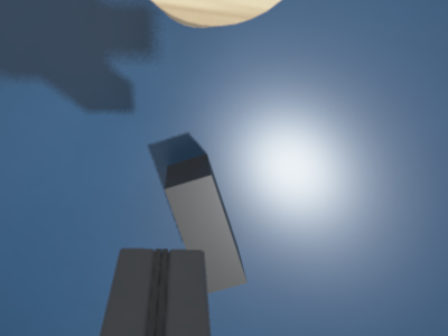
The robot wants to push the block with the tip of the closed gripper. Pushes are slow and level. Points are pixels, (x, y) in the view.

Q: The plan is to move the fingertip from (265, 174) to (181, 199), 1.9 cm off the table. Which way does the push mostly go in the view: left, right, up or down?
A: left

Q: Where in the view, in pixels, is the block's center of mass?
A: (205, 221)

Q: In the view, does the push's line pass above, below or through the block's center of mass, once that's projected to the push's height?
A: Above it

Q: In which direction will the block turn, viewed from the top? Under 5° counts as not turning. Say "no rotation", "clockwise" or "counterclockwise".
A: counterclockwise
